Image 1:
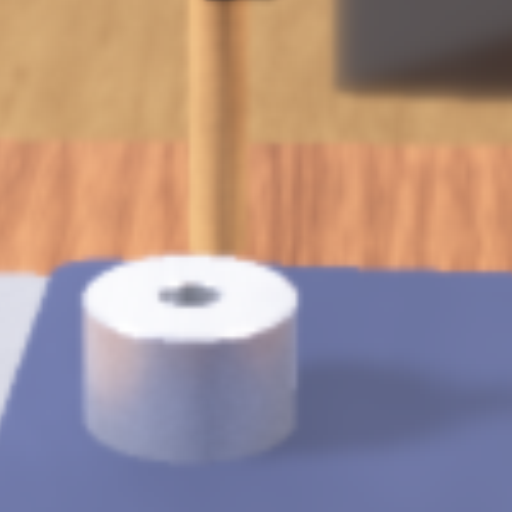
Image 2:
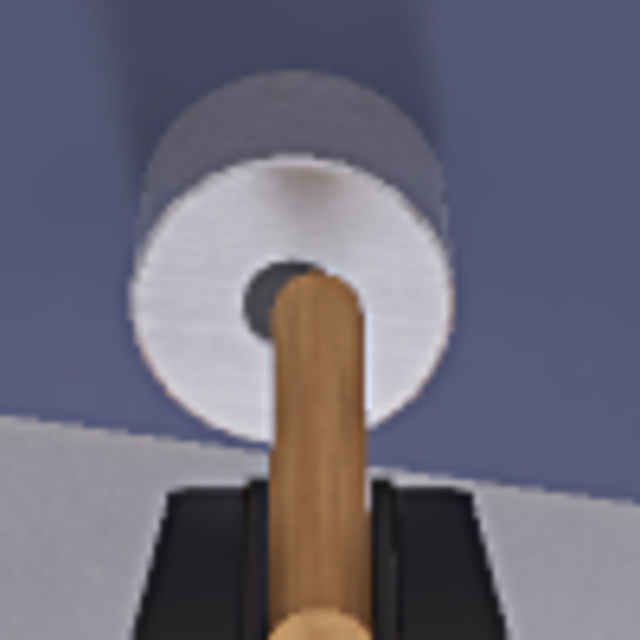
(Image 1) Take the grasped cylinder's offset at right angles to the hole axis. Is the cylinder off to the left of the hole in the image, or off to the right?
It's off to the right.
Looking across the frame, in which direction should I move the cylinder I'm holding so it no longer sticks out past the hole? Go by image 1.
To the left.
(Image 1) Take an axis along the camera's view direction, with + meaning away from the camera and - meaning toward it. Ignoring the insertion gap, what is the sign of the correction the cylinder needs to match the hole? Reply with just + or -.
+
